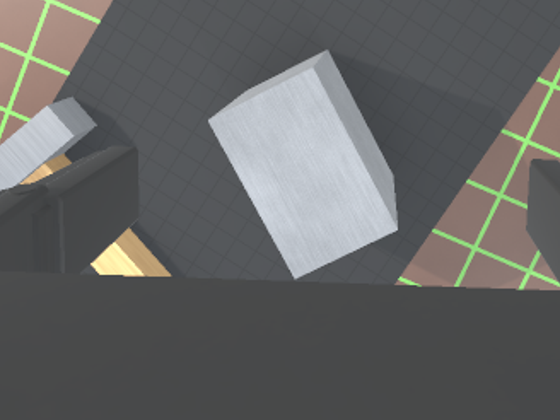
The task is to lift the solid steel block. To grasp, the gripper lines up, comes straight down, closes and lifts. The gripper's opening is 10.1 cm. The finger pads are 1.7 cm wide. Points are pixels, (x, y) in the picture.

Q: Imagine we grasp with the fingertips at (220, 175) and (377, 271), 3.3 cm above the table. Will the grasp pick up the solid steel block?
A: No.
